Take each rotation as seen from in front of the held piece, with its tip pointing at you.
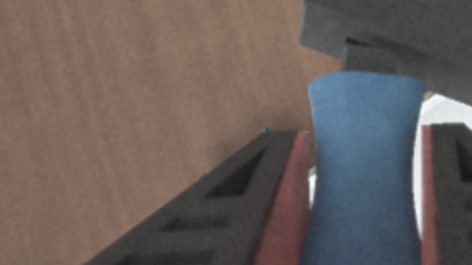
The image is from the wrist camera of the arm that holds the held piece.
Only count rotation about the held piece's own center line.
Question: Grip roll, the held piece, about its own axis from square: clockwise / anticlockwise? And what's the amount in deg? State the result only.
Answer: Anticlockwise, 23°
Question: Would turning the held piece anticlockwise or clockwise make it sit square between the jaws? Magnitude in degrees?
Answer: Clockwise, 23°
